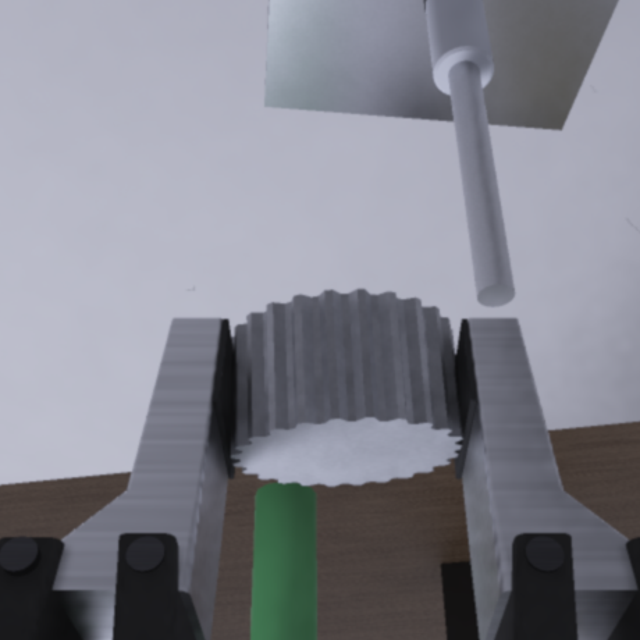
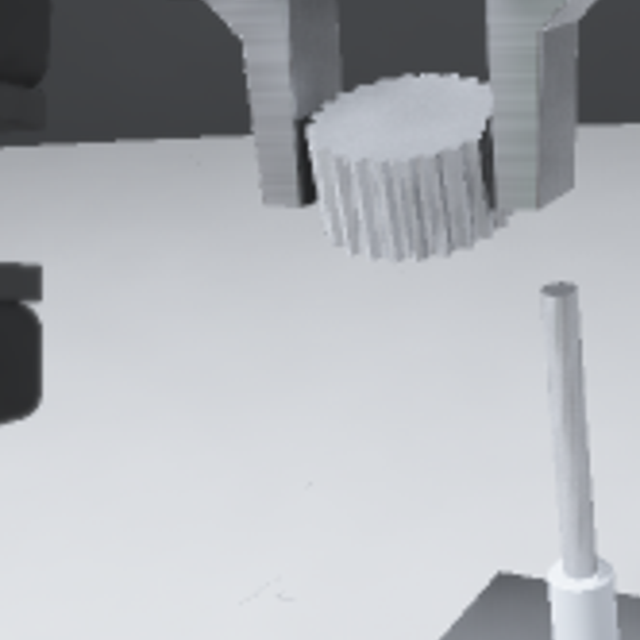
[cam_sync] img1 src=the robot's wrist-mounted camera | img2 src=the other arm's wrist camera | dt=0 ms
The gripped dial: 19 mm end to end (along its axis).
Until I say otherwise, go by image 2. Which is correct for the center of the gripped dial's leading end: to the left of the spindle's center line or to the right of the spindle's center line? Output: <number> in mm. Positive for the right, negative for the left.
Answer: -23.6

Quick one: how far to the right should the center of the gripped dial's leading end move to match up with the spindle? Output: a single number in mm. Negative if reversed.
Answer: +23.6

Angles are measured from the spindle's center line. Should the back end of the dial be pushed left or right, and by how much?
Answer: Right, 2°

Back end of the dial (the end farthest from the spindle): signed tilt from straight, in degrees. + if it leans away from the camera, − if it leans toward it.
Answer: -10°

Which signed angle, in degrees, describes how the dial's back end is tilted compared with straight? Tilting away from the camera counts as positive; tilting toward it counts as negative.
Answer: -10°

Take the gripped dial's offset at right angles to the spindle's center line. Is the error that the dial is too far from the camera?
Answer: Yes

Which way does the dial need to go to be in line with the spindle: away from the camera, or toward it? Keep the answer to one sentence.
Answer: It needs to go toward the camera.
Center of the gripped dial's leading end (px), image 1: (341, 340)
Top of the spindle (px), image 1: (496, 295)
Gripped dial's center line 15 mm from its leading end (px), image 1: (346, 428)
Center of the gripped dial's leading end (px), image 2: (420, 211)
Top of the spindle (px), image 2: (559, 289)
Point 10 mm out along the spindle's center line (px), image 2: (555, 236)
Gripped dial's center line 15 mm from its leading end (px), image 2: (409, 137)
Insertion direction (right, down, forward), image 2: [0.03, 0.91, 0.40]
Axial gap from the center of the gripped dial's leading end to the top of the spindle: 11.8 mm
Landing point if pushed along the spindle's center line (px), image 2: (426, 272)
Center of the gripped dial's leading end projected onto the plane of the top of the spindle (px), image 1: (340, 282)

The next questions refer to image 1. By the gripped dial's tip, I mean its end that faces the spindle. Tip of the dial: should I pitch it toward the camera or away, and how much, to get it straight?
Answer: Away, 10°

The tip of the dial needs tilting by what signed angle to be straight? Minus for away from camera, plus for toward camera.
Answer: -10°
